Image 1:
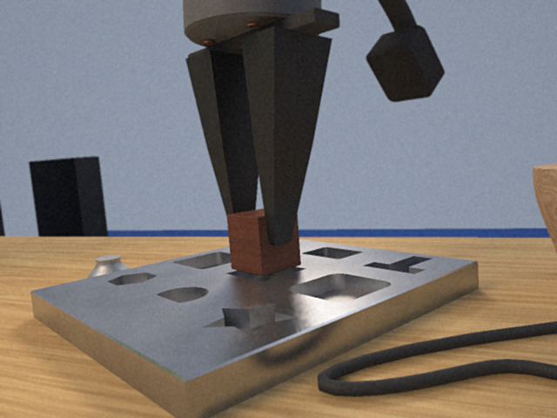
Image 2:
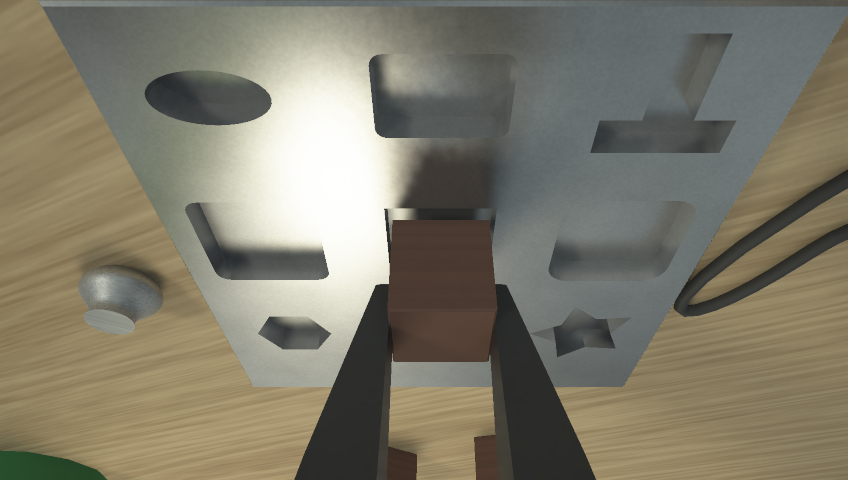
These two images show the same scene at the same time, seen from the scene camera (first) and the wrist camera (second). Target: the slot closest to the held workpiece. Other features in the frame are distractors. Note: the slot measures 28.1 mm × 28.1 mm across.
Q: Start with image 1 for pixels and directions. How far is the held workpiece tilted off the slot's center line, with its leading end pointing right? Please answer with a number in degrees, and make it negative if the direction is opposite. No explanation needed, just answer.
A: 0
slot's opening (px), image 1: (265, 271)
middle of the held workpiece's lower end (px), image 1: (266, 267)
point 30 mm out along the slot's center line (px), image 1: (260, 209)
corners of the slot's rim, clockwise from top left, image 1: (225, 273), (269, 261), (306, 268), (261, 282)
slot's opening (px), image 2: (439, 244)
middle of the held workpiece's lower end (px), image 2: (440, 248)
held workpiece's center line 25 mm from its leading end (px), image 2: (441, 330)
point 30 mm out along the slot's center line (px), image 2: (441, 343)
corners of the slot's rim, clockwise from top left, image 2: (384, 208), (497, 208), (488, 275), (390, 275)
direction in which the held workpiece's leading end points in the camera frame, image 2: [0.00, -0.77, 0.64]
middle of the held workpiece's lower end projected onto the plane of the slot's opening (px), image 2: (440, 243)
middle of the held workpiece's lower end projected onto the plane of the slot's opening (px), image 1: (266, 271)
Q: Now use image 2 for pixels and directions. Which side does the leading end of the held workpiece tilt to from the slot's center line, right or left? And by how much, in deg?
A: 0°
